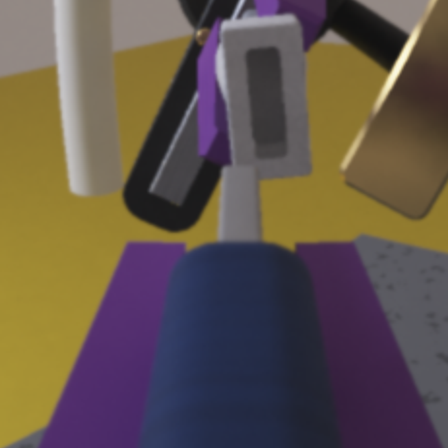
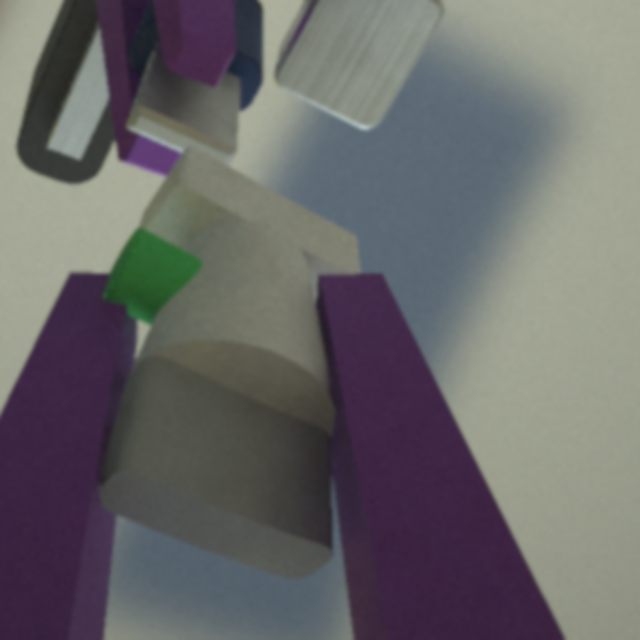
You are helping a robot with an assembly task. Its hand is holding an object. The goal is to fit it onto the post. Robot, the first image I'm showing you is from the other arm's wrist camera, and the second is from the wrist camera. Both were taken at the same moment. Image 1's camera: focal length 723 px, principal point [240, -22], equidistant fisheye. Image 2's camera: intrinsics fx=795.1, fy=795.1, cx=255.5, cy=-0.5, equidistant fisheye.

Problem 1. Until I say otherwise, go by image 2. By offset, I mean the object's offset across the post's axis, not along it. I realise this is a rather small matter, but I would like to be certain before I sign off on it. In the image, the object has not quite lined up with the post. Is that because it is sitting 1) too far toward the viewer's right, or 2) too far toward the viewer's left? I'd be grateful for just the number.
1
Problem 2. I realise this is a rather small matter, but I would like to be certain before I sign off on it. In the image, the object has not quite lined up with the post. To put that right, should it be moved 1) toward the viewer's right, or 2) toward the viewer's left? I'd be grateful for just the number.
2
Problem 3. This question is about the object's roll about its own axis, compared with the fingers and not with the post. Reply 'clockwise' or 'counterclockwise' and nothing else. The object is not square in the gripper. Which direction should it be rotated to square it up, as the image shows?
counterclockwise
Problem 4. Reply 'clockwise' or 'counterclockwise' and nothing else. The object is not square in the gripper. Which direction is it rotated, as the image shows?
clockwise
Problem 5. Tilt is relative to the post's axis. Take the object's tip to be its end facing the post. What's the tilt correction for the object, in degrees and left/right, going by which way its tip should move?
3° left
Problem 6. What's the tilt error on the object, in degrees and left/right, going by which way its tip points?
3° right
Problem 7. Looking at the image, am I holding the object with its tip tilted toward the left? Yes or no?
No
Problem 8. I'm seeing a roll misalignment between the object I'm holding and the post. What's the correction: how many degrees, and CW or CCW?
5° CCW
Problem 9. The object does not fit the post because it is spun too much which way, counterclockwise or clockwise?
clockwise
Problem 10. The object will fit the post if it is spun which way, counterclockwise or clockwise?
counterclockwise
